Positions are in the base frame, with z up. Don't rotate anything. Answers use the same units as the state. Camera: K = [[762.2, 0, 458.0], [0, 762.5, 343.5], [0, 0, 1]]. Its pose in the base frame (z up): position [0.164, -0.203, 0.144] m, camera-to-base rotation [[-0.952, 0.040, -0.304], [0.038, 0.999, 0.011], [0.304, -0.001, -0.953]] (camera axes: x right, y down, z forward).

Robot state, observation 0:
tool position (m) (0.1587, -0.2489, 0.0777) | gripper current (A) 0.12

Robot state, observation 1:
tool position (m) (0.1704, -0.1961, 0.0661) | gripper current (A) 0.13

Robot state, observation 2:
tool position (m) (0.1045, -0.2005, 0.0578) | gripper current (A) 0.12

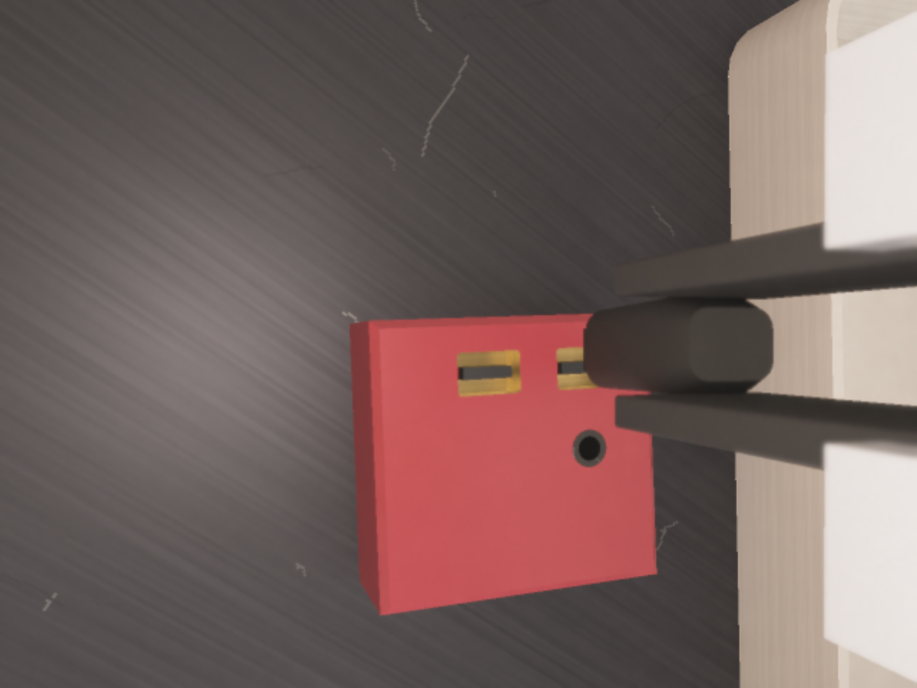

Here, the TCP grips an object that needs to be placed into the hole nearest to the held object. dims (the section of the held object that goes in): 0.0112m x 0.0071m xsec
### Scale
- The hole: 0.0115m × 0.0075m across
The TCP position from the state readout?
(0.1045, -0.2005, 0.0578)
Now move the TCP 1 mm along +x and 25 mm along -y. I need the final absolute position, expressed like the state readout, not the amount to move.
(0.1055, -0.2255, 0.0578)
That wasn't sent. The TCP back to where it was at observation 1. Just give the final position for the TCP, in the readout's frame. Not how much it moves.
(0.1704, -0.1961, 0.0661)
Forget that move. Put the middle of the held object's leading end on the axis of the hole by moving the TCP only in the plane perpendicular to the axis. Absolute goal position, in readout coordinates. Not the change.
(0.1043, -0.1972, 0.0578)
